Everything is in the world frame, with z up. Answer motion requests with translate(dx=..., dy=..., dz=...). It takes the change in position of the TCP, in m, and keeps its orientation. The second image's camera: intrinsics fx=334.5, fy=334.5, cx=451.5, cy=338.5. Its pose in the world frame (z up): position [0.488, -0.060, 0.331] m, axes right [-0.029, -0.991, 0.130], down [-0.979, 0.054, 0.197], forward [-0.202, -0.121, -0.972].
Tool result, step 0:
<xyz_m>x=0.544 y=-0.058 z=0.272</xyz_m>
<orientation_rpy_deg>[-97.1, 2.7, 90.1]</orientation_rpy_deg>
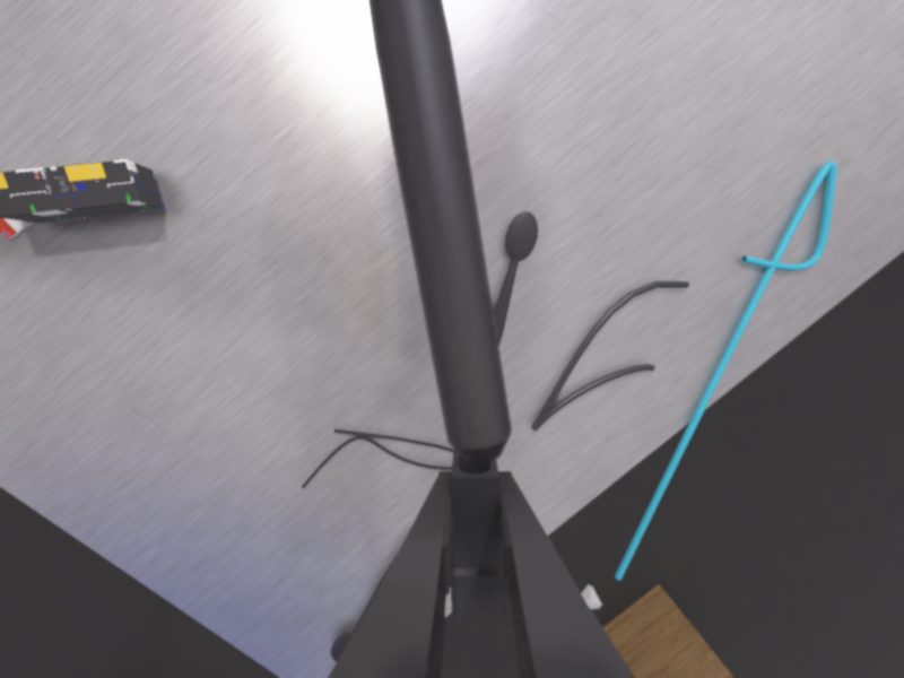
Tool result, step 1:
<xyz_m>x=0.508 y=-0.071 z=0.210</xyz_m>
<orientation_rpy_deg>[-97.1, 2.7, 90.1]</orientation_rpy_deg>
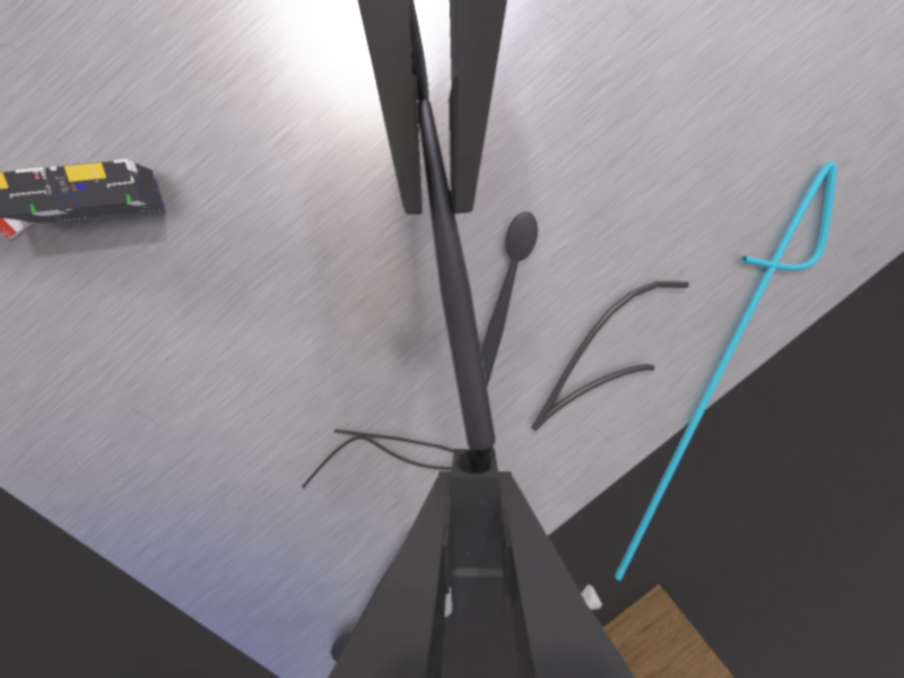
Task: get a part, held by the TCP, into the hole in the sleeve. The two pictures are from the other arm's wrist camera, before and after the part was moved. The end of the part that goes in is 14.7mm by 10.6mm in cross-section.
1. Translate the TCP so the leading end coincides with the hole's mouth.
translate(dx=-0.005, dy=0.003, dz=0.000)
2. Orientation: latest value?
[-97.1, 2.7, 90.1]
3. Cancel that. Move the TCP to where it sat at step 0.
translate(dx=0.036, dy=0.013, dz=0.062)
